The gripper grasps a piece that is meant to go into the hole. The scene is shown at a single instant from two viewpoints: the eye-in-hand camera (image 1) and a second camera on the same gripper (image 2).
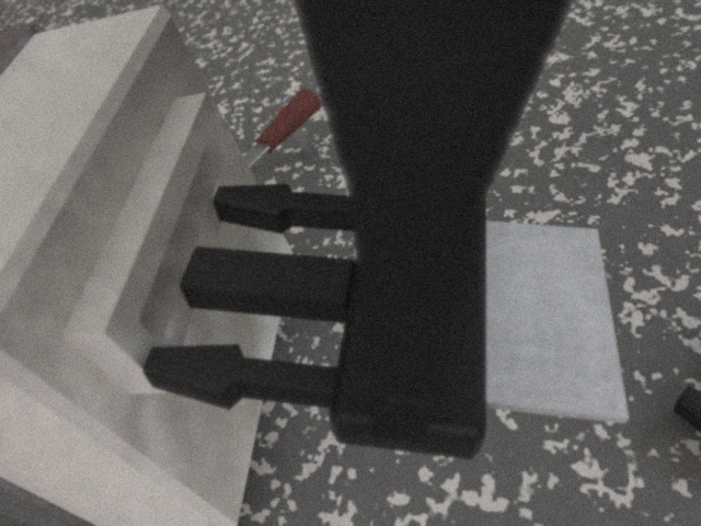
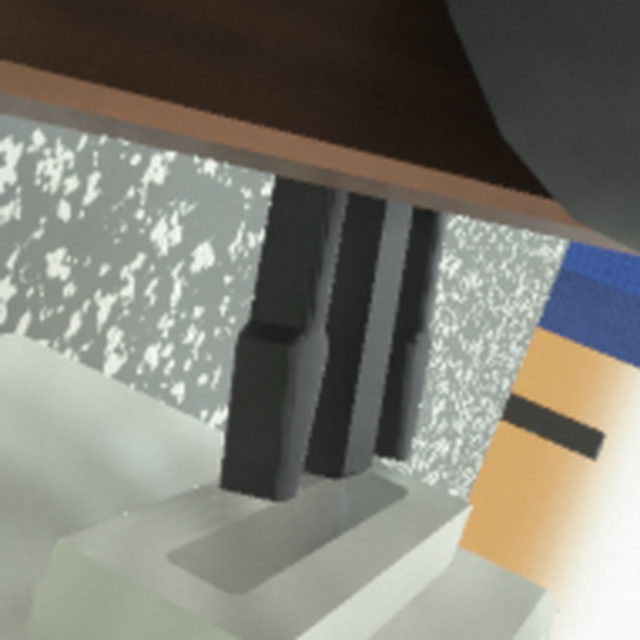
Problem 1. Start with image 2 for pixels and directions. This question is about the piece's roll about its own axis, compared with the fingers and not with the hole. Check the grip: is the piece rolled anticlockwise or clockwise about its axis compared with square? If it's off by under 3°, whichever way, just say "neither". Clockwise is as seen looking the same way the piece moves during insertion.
anticlockwise
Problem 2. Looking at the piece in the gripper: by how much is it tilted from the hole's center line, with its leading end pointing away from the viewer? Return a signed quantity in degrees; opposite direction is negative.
-6
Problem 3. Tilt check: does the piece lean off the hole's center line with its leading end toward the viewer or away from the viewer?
toward
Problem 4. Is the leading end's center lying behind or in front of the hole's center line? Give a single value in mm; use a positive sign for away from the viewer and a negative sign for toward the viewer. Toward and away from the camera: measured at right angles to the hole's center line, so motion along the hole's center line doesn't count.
7.6
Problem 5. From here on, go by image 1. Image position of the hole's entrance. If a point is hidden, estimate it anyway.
(188, 226)
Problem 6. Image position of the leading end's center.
(189, 276)
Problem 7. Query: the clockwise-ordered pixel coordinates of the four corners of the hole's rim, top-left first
(211, 132), (225, 158), (160, 345), (138, 321)
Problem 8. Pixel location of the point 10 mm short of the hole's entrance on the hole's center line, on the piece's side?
(255, 218)
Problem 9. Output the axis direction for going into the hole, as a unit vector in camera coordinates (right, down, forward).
[-0.96, 0.09, 0.26]
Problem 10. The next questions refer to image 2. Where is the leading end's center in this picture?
(328, 471)
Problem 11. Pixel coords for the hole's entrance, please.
(309, 518)
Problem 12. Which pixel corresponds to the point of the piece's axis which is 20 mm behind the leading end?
(371, 209)
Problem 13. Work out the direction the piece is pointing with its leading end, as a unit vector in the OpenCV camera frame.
[-0.16, 0.98, -0.15]
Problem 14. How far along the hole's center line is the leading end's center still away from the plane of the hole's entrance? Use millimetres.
1.4 mm
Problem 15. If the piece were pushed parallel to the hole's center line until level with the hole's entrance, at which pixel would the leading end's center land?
(322, 488)
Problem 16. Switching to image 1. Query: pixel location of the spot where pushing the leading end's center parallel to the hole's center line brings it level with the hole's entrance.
(180, 277)
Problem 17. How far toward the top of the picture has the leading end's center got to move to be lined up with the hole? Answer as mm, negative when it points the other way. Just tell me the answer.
6.7
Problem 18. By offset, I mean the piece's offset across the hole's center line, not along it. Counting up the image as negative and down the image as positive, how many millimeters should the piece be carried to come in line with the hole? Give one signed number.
-6.7 mm
